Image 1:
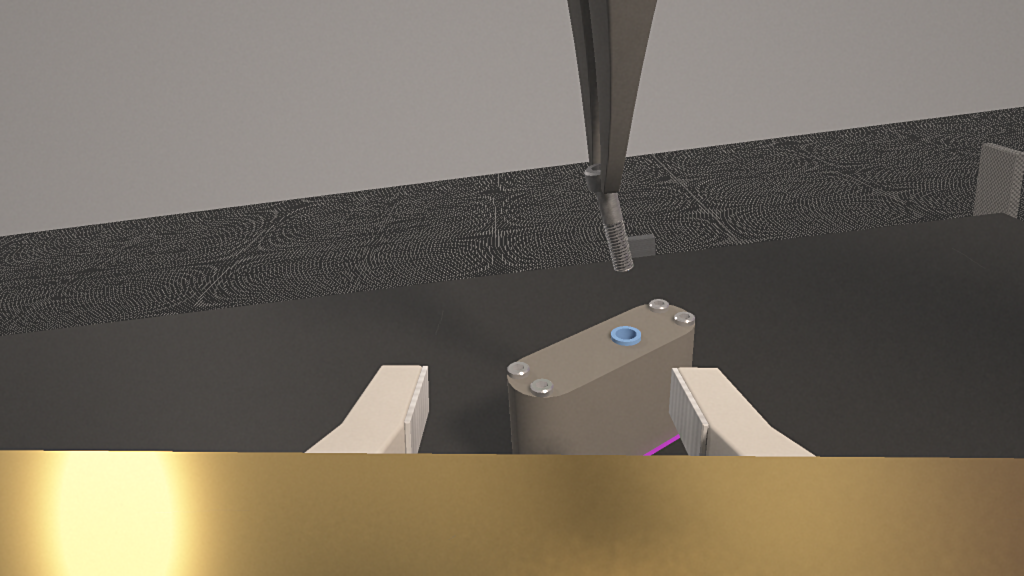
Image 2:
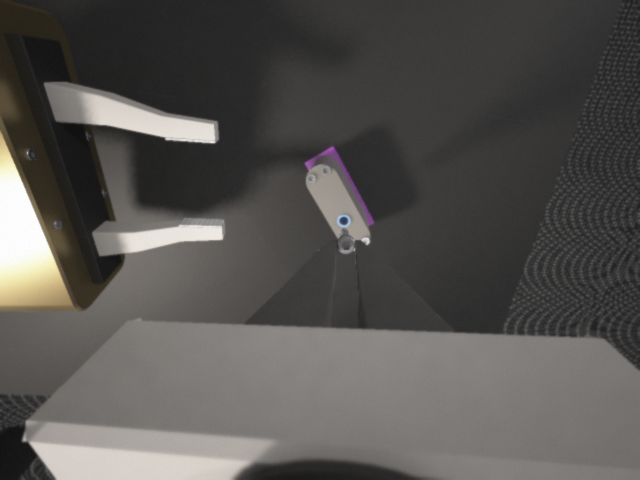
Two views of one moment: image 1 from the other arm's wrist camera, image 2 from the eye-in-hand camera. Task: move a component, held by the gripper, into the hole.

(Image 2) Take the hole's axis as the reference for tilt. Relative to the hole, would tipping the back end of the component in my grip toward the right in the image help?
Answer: No
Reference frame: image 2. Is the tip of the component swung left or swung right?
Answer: It's swung left.
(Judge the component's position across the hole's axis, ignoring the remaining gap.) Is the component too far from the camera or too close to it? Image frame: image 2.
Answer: Too close to the camera, by 1.0 mm.
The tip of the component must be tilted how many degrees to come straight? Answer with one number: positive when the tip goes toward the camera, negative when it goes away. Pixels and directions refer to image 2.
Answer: +12°
